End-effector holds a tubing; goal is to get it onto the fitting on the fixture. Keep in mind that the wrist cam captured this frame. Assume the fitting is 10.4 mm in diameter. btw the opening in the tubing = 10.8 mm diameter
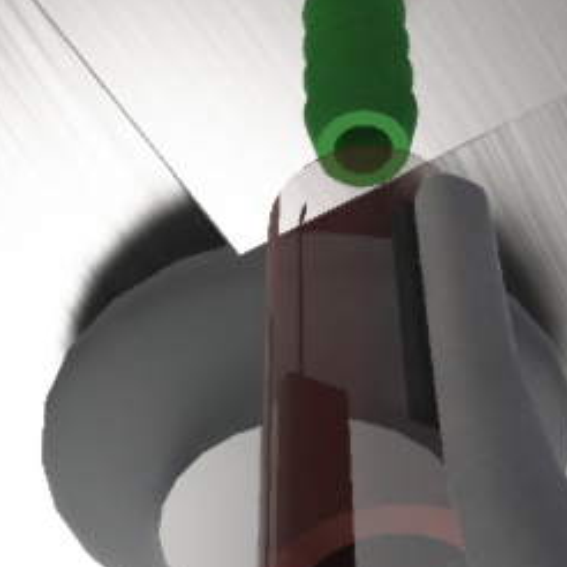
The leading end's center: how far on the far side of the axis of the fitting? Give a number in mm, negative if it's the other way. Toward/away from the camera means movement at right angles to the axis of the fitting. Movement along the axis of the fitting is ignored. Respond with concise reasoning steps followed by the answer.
Leading end at (368, 226), fitting at (363, 149)
Gap along the axis ≈ 15.6 mm
Pushed straight on, it lands at (360, 115)
Its miss has a component of 34.7 px nearer to the camera
Scale that way ≈ 9.61 px/mm
Offset = 34.7 / 9.61 = 3.6 mm
So: -3.6
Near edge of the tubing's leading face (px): (362, 144)
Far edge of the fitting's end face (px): (365, 187)
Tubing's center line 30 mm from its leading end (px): (388, 530)
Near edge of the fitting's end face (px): (360, 111)
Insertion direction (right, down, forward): [-0.10, -0.51, 0.85]
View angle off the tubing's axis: 38°
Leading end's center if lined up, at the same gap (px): (371, 263)
